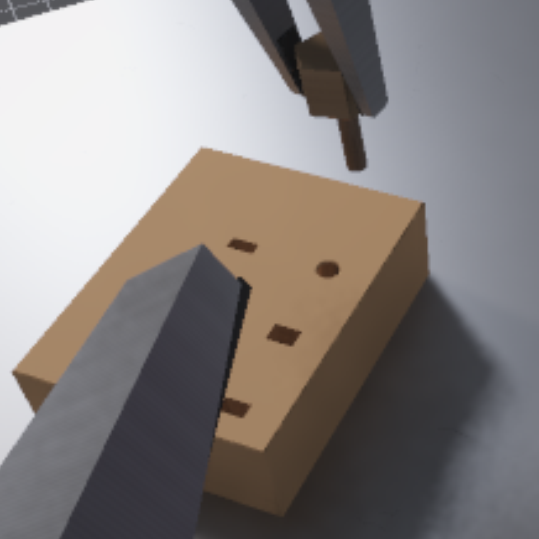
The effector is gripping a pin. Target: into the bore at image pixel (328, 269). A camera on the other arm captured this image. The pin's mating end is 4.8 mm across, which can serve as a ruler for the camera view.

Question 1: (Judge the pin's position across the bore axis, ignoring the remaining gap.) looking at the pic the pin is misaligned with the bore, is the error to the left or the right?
to the right
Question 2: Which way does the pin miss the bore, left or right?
right
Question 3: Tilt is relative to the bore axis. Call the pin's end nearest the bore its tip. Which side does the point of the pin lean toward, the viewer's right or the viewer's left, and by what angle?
The viewer's right, 3°
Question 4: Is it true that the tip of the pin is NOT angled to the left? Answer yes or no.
yes
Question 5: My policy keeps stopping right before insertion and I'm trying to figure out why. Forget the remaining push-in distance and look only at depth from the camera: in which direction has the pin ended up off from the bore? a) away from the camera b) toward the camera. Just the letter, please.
a
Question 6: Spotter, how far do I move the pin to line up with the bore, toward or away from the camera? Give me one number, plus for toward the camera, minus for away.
+7.7 mm
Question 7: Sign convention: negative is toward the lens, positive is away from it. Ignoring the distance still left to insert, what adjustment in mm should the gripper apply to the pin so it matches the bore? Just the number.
-7.7
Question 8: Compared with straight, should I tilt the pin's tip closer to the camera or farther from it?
Farther from the camera.
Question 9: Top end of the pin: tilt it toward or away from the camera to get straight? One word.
toward
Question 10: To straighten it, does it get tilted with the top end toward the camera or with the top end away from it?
Top toward
